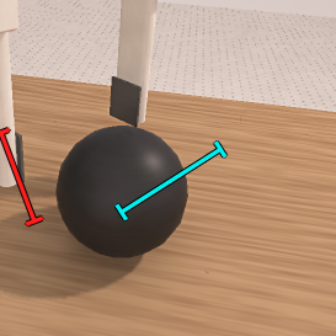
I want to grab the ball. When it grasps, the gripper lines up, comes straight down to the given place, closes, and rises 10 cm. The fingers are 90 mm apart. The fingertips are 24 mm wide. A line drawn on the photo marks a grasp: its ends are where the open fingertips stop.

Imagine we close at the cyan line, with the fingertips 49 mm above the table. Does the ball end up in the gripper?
No.
